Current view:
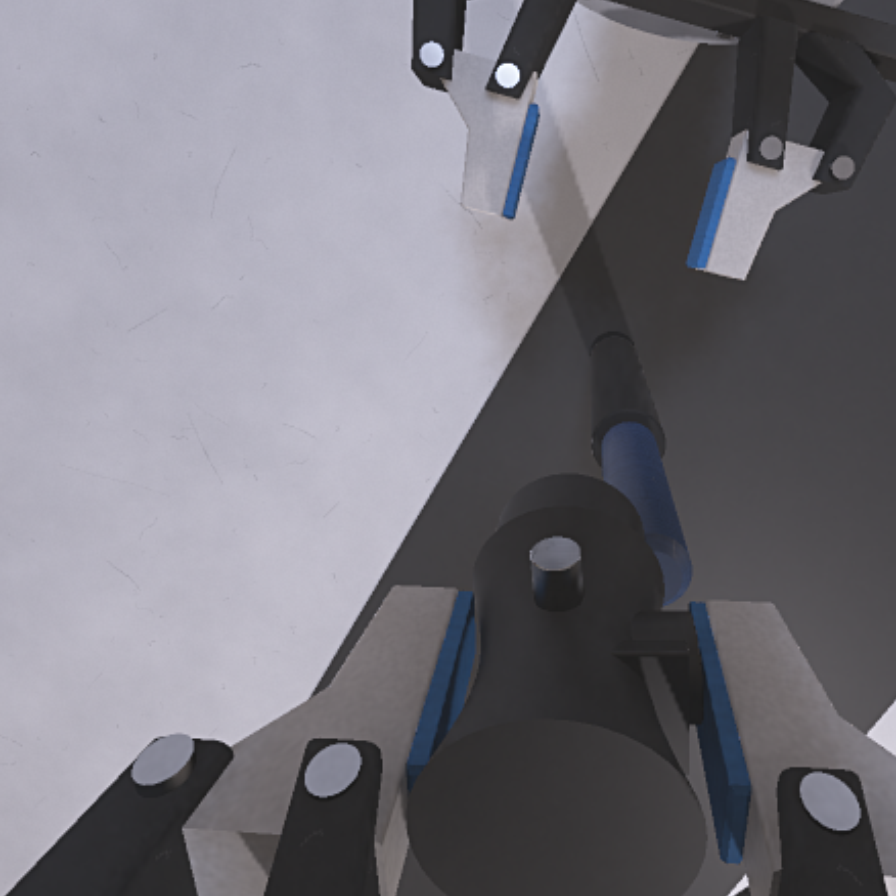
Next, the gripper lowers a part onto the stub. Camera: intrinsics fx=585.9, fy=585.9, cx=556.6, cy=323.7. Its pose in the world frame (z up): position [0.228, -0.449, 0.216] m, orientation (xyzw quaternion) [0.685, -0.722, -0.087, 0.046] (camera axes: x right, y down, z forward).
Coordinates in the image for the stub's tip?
(651, 578)
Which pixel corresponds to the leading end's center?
(570, 538)
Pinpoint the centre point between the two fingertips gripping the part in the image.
(579, 624)
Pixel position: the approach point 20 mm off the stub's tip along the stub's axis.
(668, 675)
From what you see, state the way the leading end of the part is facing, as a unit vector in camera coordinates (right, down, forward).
[0.06, -0.28, 0.96]
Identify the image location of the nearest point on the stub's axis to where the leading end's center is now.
(652, 583)
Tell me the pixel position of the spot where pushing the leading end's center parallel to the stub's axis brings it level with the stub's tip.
(570, 533)
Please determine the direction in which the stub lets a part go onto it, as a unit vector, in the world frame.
[0.00, 0.00, -1.00]
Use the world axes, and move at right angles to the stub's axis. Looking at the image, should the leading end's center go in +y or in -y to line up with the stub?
-y
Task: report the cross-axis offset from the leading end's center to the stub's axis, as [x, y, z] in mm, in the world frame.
[-8.2, -12.6, 0.0]
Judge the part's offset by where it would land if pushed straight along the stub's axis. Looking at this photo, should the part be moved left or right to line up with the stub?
It should be moved right.
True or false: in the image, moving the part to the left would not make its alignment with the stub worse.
False
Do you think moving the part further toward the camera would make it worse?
Yes
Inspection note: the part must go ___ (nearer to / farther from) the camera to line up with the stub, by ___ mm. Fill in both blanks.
Farther from, 8.4 mm
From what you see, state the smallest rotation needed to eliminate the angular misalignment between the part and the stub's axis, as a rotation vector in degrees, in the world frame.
[0, 5, 0]
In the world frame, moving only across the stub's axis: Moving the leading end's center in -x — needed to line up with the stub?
yes
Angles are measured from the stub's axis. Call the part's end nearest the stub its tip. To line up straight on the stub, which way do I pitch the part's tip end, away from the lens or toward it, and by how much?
Away from the lens, 5°
